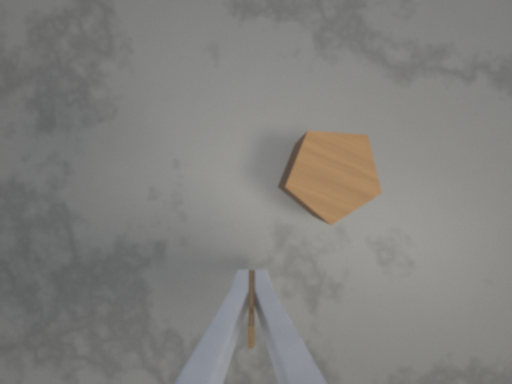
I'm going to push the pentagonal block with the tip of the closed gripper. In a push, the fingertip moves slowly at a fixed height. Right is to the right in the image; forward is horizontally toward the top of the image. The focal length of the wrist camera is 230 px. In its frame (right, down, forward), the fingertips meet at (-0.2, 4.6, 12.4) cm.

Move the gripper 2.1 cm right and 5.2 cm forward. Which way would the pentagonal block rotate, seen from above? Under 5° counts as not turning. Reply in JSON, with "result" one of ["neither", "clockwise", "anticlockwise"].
{"result": "clockwise"}

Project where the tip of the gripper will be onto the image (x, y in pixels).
(291, 182)
